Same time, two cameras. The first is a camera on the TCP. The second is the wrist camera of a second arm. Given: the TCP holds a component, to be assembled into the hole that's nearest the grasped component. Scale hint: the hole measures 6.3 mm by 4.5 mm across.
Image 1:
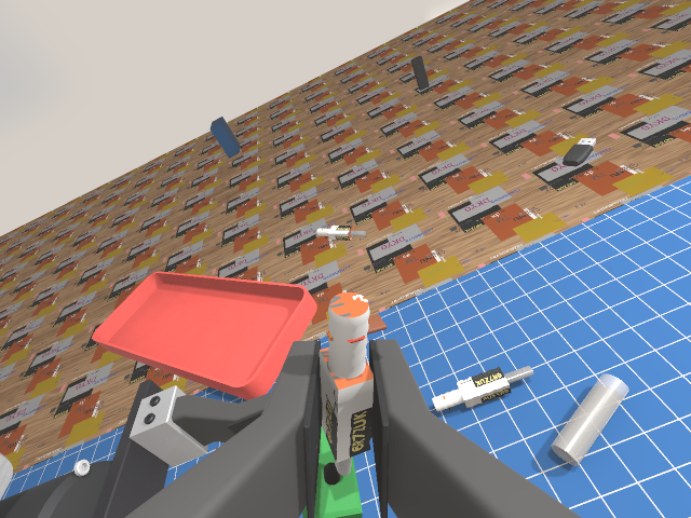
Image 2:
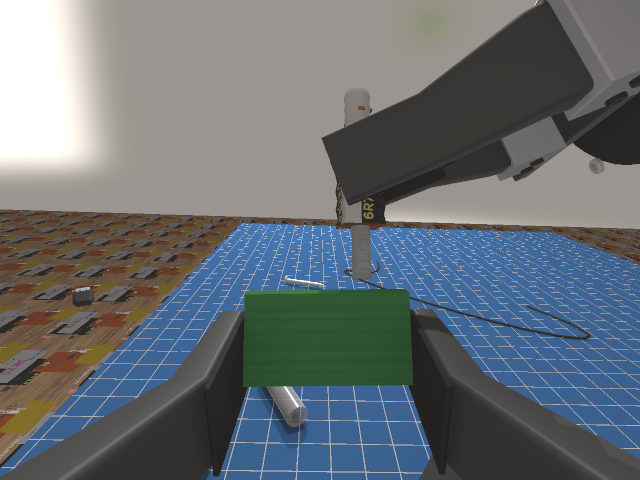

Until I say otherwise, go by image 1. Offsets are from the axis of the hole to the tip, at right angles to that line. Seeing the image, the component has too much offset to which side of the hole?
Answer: The right

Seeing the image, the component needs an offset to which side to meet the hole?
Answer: The left

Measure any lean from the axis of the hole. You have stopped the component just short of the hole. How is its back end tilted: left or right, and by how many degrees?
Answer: Right, 2°

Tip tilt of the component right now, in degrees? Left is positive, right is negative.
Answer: +2°

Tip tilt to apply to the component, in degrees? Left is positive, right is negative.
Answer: -2°

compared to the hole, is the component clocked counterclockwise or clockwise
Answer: counterclockwise

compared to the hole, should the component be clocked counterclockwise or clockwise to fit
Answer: clockwise

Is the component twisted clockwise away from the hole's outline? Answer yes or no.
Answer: No

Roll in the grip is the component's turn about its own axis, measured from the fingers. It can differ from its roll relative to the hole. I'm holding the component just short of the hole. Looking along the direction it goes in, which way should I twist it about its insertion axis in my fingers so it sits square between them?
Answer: Clockwise
